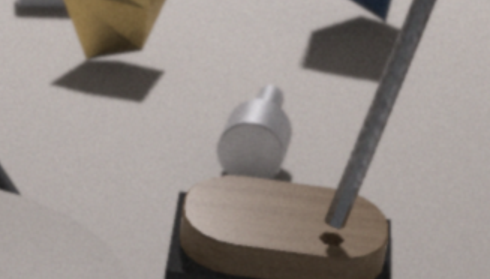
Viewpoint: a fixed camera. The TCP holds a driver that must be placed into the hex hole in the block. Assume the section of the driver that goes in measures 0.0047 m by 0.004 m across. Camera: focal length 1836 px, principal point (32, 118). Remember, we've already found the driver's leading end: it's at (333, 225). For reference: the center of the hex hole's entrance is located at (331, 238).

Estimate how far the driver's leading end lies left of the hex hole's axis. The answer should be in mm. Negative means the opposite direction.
0.0
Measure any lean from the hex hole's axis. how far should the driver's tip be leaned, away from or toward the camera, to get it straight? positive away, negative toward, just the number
+16°
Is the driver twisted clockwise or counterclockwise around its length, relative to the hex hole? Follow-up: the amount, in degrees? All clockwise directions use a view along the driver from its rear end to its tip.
Can't tell exactly from this view: probably between 16 degrees clockwise and 14 degrees counterclockwise. A closer look or another angle would help.
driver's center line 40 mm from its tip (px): (402, 53)
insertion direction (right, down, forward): [-0.06, 0.87, 0.50]
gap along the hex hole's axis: 3.4 mm
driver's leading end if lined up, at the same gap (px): (333, 225)
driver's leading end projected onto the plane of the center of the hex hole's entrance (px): (331, 238)
